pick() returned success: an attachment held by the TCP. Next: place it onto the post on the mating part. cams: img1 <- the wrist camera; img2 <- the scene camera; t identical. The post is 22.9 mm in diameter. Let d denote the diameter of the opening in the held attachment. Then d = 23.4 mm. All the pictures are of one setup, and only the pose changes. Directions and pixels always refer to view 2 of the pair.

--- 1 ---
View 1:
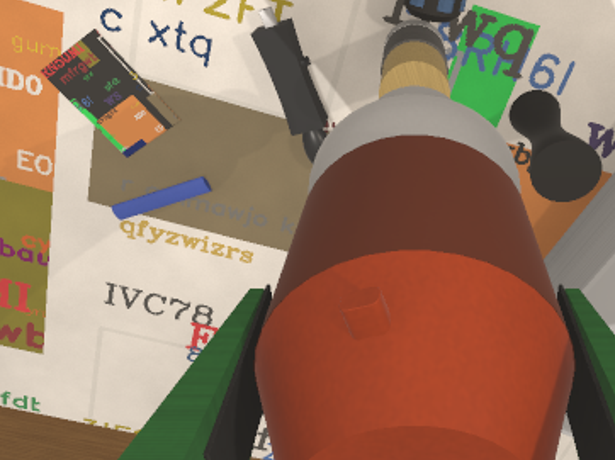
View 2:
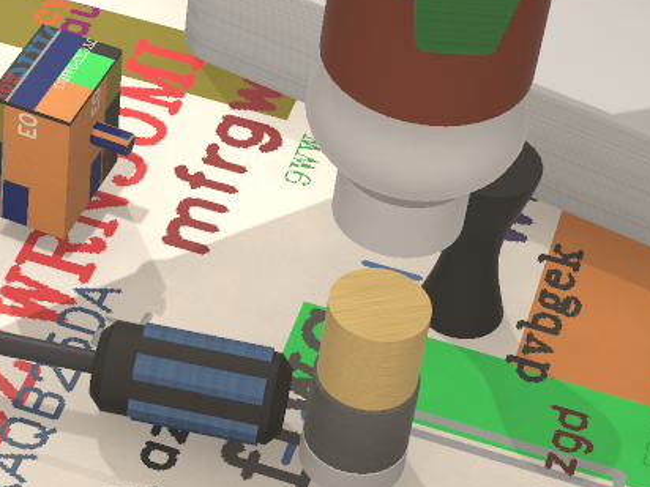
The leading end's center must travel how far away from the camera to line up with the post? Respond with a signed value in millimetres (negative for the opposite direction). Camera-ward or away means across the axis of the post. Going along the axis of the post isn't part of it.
0.0
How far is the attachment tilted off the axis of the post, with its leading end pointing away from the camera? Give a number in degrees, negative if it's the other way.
0.0
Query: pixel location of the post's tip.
(380, 304)
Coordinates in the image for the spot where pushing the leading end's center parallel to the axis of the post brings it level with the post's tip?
(380, 304)
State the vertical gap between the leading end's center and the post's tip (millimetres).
27.6 mm

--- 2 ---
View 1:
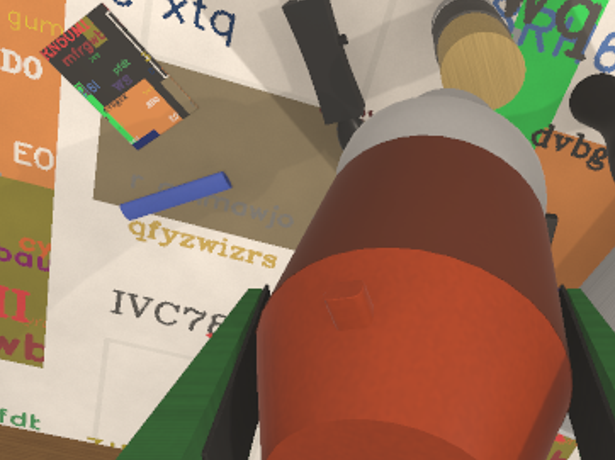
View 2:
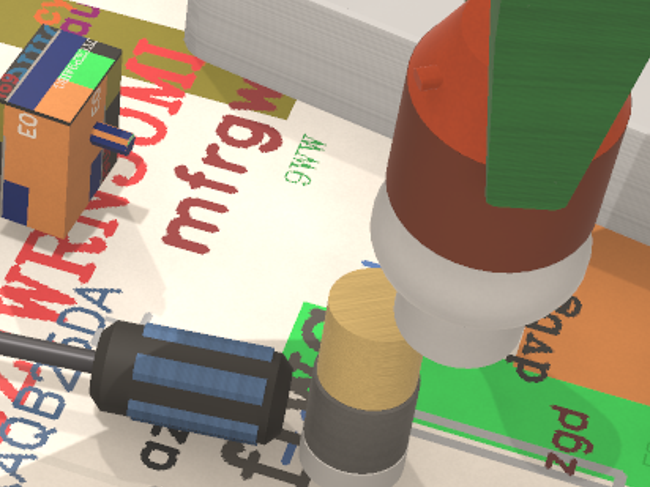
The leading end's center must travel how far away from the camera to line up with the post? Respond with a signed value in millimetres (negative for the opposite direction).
+5.9
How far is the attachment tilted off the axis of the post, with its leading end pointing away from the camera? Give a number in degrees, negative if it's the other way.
+7.9
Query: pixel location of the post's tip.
(380, 304)
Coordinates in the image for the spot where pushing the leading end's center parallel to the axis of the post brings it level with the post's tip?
(453, 339)
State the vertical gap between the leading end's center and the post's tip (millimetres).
7.2 mm

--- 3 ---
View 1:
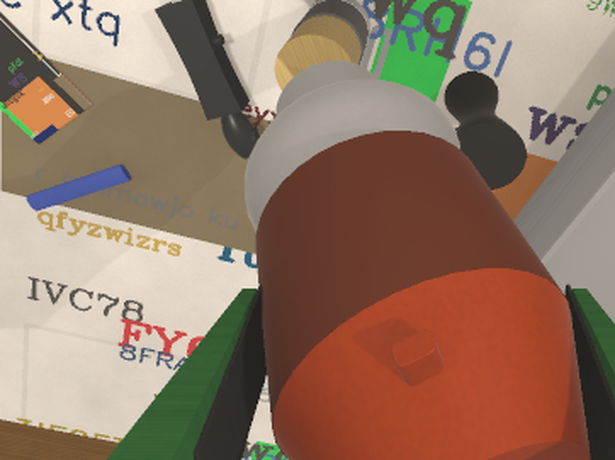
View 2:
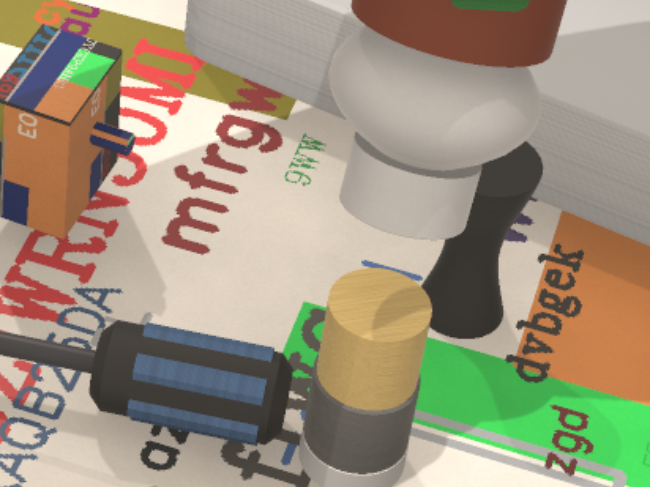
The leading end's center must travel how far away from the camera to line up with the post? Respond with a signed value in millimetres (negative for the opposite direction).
-8.5
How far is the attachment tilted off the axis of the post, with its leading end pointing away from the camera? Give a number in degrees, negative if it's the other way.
-20.0
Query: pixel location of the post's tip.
(380, 304)
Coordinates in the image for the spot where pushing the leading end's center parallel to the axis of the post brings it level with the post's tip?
(389, 278)
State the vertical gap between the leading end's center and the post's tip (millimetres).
20.7 mm

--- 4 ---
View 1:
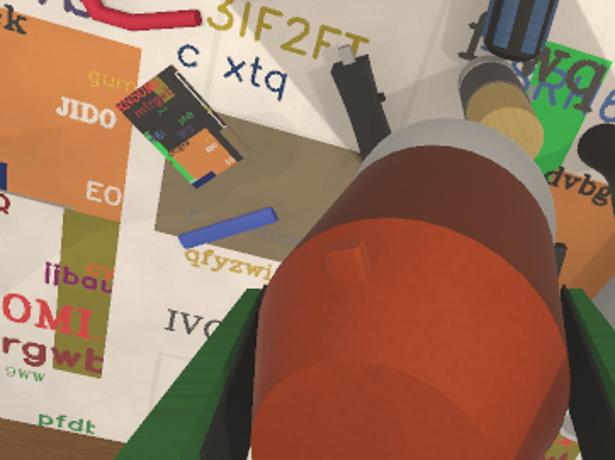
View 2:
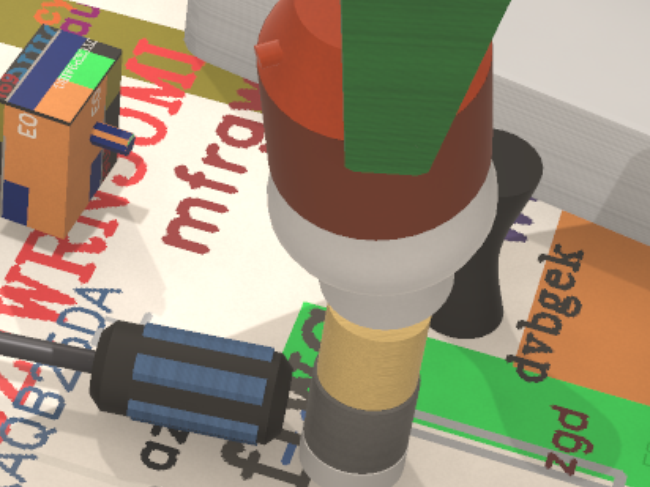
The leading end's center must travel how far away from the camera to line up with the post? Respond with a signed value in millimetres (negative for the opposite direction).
+17.3
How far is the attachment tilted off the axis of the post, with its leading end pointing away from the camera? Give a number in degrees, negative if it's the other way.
+13.3
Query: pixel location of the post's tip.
(380, 304)
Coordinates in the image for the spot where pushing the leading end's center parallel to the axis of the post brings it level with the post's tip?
(370, 359)
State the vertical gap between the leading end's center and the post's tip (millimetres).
26.1 mm

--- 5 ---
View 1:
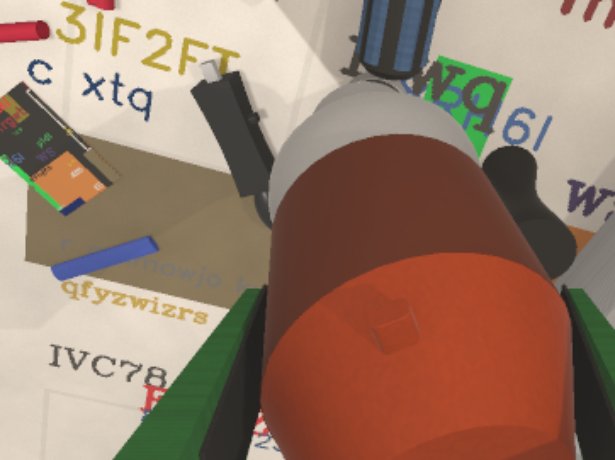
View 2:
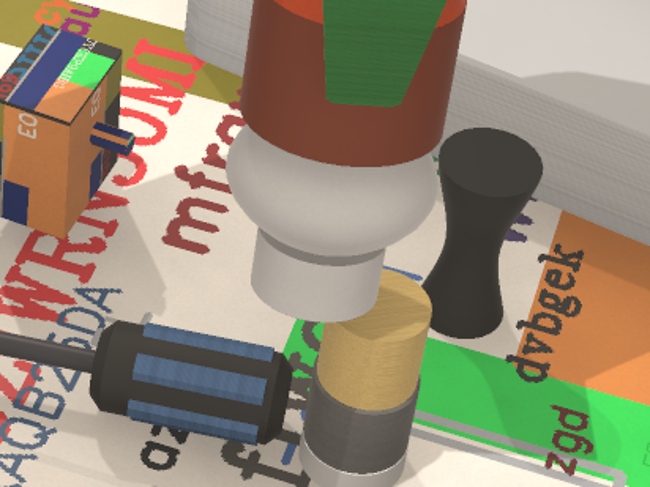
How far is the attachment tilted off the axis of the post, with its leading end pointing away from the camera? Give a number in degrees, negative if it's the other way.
-12.1
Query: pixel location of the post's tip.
(380, 304)
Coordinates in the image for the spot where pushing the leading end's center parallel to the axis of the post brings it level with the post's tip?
(312, 297)
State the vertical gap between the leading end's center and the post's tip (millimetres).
3.0 mm

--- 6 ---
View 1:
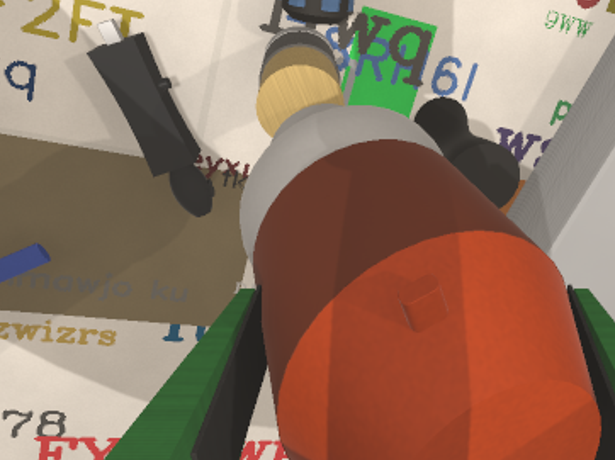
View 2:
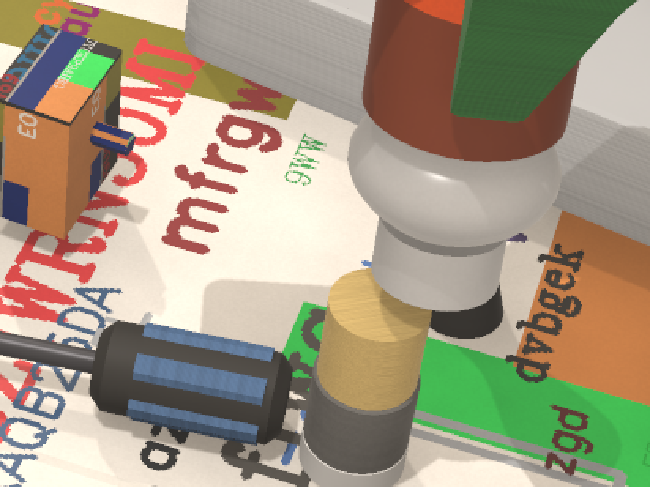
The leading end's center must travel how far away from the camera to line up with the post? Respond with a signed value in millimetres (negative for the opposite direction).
-6.8
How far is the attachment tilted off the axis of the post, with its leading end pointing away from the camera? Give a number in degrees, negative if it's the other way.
-9.4
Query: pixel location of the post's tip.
(380, 304)
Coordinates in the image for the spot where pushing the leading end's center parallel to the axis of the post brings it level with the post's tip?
(430, 292)
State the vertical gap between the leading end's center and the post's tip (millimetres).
5.6 mm
